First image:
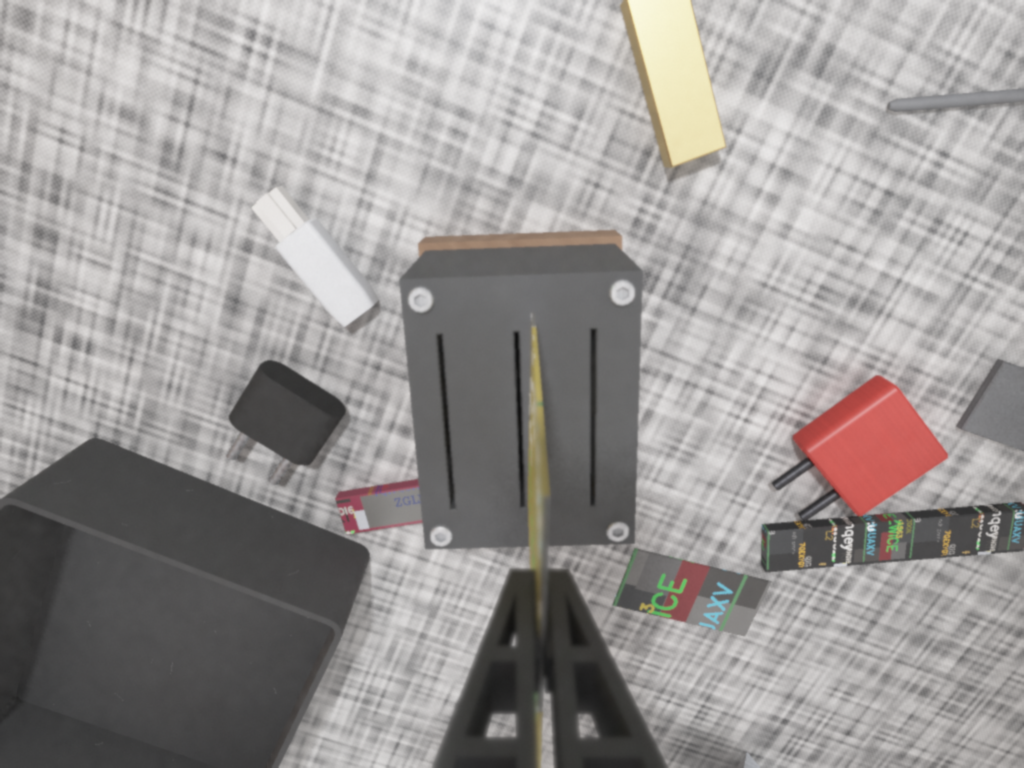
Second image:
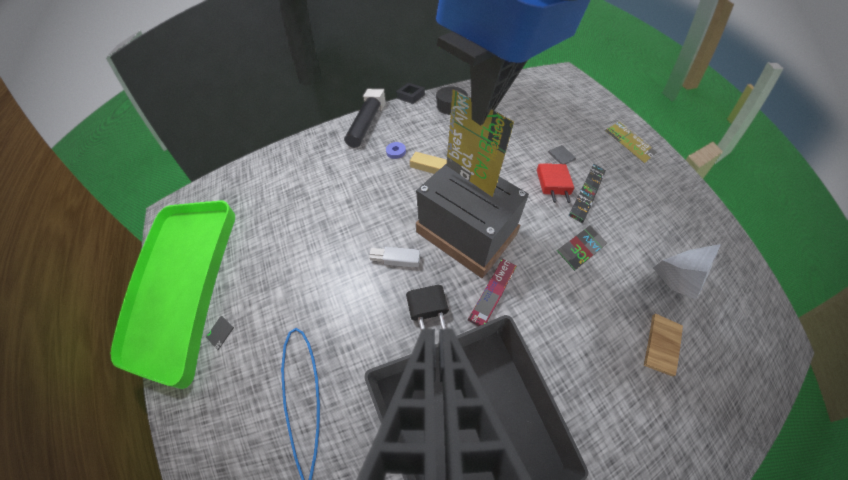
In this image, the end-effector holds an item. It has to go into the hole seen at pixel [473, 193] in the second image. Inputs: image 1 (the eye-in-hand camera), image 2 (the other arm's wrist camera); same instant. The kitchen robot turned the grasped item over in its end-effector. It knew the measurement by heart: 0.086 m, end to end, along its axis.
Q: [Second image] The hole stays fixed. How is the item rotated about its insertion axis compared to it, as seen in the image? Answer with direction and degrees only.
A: clockwise 3 degrees

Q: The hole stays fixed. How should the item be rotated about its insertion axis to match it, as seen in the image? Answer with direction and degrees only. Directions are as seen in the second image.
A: counterclockwise 3 degrees

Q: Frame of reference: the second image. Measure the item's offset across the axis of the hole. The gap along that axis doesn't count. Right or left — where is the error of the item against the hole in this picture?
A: Left

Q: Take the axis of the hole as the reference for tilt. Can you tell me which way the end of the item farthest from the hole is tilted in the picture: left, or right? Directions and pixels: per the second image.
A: Right

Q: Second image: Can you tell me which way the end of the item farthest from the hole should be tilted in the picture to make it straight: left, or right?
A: Left

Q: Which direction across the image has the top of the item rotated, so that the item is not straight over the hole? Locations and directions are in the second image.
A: Right

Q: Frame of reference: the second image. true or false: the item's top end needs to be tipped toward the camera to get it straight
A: false

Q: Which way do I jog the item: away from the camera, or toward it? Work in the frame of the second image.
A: toward

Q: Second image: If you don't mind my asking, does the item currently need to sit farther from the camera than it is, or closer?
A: closer

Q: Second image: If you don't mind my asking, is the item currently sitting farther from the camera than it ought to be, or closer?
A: farther
